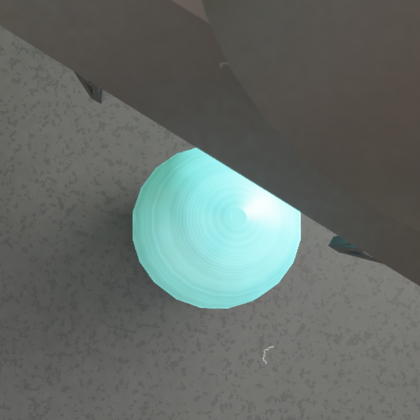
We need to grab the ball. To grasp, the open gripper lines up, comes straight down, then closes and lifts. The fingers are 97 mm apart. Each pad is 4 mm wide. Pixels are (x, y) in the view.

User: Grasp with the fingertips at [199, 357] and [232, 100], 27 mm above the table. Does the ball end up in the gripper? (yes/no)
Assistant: yes
